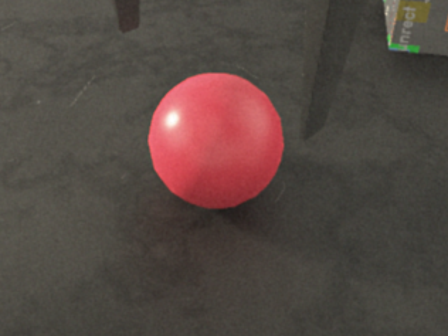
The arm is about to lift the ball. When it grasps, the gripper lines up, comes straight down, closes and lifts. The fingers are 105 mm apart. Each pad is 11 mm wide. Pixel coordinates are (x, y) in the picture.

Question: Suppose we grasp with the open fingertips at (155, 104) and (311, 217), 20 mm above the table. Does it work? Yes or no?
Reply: Yes
